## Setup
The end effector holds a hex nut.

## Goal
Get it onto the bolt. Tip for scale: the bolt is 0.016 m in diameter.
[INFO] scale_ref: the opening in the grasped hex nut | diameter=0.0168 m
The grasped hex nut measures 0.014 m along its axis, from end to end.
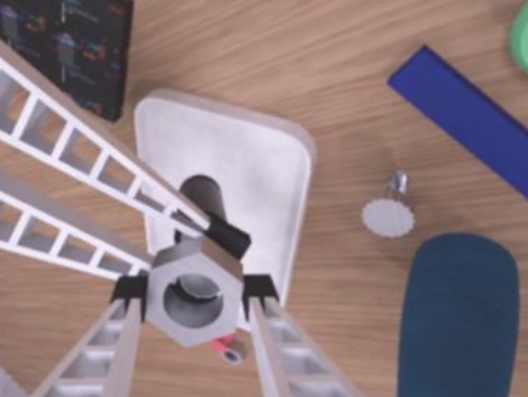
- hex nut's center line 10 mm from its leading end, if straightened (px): [197, 294]
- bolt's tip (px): [204, 275]
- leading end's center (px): [197, 279]
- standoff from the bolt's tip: 3 mm

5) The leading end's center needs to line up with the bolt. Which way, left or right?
right

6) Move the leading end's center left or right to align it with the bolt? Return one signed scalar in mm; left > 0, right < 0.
-2
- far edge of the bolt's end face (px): [205, 296]
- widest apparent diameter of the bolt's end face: 47 px
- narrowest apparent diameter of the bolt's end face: 43 px
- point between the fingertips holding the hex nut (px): [194, 286]
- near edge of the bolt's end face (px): [203, 253]
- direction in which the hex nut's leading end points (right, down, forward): [0.08, -0.28, 0.96]
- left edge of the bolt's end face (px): [180, 276]
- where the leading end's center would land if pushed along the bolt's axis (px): [196, 275]
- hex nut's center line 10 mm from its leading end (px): [194, 295]
